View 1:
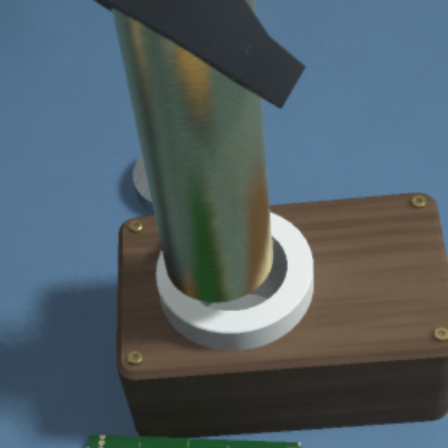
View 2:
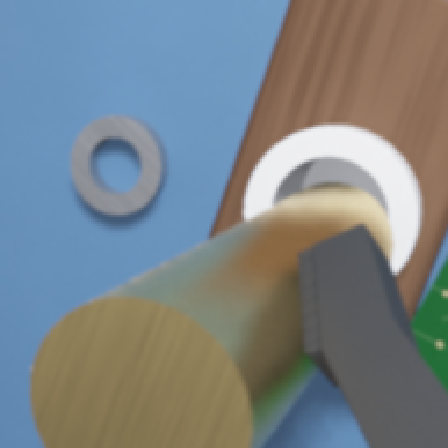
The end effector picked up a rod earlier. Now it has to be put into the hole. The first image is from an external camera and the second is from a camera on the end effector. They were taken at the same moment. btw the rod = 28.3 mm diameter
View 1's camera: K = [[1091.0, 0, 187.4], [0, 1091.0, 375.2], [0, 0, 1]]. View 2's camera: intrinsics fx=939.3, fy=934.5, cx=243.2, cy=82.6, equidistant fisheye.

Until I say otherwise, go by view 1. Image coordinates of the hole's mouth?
(233, 266)
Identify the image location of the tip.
(218, 258)
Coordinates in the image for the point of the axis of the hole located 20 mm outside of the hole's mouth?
(228, 219)
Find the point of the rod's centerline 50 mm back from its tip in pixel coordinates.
(199, 121)
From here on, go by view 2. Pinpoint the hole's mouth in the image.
(329, 216)
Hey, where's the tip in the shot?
(333, 242)
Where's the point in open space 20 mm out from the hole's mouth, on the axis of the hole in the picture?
(310, 229)
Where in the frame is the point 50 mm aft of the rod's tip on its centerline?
(277, 292)
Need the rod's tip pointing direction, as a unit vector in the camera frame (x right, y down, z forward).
[0.29, -0.01, 0.96]
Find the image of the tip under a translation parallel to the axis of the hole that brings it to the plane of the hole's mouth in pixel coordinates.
(341, 235)
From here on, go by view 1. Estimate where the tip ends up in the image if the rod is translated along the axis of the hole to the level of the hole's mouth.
(222, 281)
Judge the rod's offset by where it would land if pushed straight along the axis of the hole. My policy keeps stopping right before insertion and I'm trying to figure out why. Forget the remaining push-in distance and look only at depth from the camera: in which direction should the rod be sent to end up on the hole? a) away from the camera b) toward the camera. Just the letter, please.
a
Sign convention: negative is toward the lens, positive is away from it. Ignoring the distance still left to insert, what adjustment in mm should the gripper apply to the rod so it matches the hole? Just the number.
4.2
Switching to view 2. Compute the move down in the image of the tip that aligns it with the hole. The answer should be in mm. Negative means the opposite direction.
-4.6
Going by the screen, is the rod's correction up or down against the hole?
The correction is up on the screen.
